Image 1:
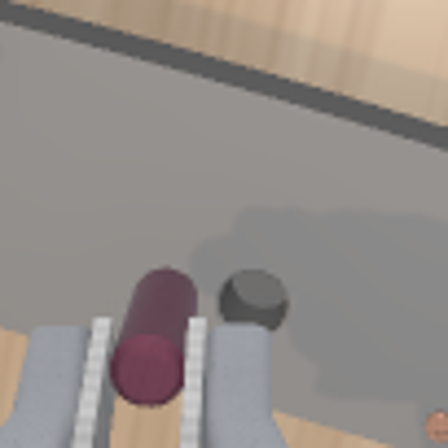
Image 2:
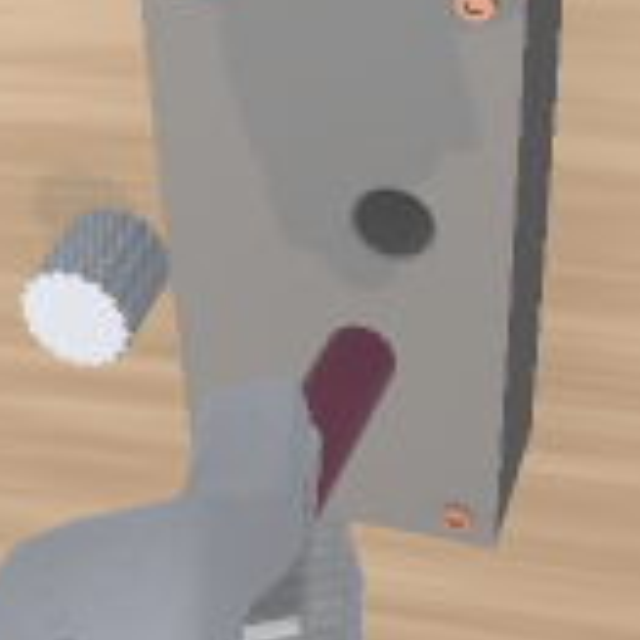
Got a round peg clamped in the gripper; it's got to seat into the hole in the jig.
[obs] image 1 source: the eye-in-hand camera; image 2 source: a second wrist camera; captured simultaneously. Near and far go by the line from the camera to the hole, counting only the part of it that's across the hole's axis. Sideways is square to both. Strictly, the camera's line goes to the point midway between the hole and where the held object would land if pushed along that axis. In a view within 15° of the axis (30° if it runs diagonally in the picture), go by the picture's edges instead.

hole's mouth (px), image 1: (252, 305)
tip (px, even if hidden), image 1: (166, 297)
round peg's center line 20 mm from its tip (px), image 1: (156, 339)
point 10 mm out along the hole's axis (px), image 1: (245, 324)
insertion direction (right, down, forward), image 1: [0.10, -0.33, 0.94]
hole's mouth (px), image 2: (393, 225)
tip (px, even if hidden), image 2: (363, 353)
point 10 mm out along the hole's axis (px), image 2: (370, 272)
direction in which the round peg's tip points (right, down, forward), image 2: [0.29, -0.62, 0.73]
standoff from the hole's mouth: 11.0 mm
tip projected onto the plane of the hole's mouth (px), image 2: (387, 300)
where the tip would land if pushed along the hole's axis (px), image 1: (178, 278)

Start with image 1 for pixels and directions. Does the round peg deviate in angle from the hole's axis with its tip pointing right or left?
left

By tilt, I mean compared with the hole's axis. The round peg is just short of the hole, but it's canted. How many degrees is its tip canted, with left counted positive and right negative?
+5°

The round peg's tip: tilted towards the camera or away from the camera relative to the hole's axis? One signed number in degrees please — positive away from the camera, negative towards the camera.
3

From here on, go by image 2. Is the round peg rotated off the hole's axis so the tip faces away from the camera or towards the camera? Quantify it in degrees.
4° away
